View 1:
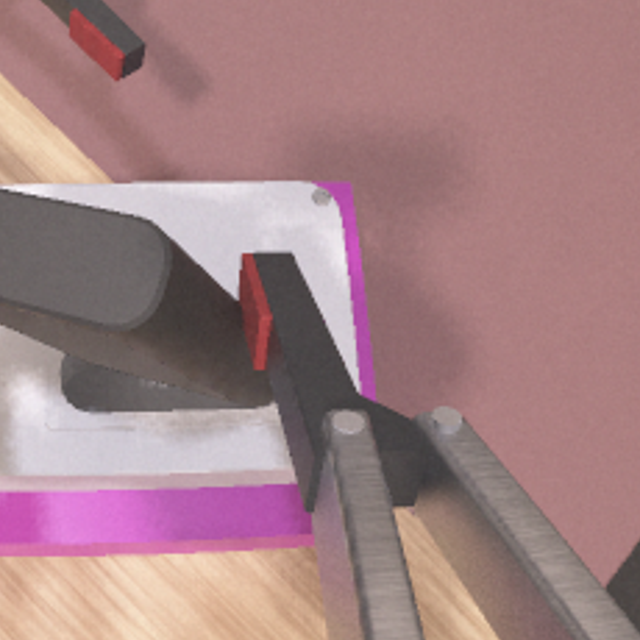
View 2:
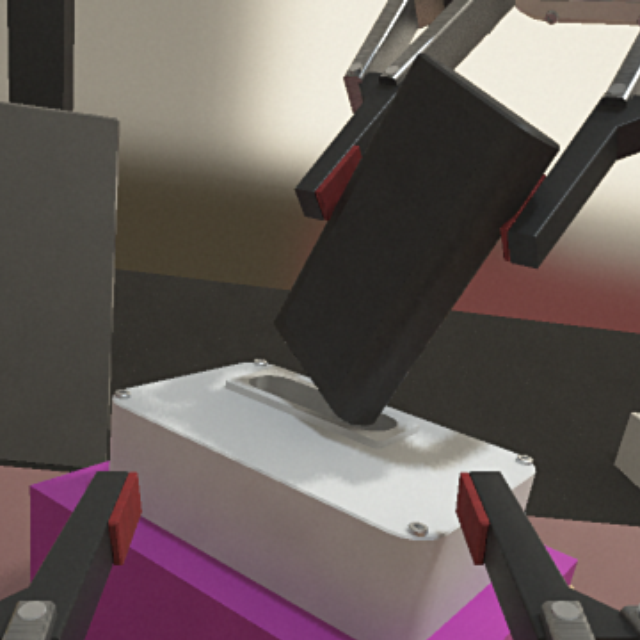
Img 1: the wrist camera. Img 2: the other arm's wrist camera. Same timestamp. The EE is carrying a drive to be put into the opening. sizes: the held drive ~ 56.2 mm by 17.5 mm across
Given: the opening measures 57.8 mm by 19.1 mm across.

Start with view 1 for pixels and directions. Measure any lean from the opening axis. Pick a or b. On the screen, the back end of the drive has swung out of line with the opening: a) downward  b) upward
a

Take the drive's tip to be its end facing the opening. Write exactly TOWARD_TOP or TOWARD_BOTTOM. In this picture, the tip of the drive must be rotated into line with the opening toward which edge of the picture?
TOWARD_BOTTOM

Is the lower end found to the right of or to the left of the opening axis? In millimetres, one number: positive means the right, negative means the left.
-1

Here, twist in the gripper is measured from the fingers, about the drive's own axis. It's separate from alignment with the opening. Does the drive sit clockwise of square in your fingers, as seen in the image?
Yes

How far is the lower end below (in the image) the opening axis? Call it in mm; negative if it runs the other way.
-3

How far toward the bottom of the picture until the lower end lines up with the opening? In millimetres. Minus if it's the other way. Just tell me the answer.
3

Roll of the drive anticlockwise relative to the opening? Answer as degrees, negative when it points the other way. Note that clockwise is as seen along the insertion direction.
-20.1

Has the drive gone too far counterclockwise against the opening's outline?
No

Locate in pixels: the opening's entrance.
(175, 374)

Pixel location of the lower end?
(176, 350)

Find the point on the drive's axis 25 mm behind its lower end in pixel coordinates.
(142, 330)

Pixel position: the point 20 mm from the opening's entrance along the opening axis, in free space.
(182, 354)

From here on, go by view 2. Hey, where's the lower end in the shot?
(321, 370)

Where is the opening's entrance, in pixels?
(320, 401)

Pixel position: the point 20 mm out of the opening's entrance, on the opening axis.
(328, 344)

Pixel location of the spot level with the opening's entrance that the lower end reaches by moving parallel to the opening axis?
(316, 403)

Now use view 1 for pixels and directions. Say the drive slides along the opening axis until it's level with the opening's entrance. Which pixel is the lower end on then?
(171, 362)

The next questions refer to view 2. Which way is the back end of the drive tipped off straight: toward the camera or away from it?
The back end is tipped toward the camera.

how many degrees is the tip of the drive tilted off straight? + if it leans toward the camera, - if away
-10.0°

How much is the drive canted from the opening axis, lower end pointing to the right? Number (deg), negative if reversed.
-20.4
